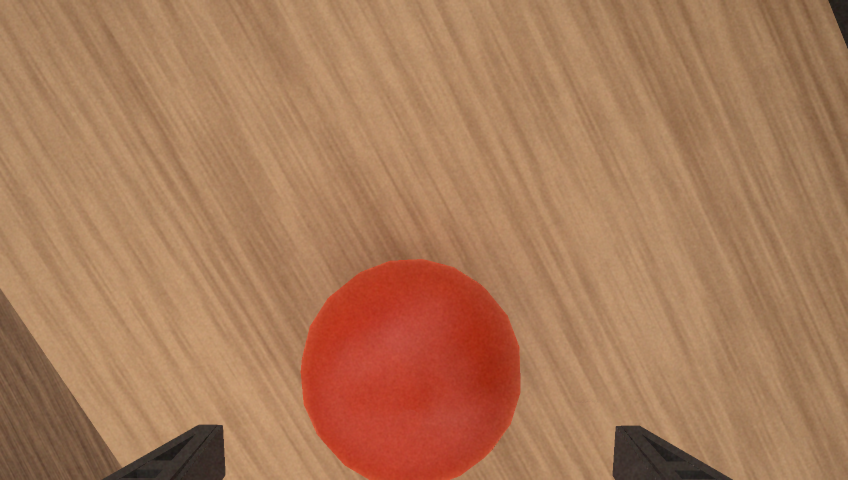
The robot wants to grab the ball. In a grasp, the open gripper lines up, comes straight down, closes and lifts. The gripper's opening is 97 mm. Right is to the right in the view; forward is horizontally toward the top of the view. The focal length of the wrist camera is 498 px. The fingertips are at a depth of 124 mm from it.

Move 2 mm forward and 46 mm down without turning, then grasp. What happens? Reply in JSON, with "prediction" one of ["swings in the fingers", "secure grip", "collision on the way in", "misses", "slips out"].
{"prediction": "secure grip"}
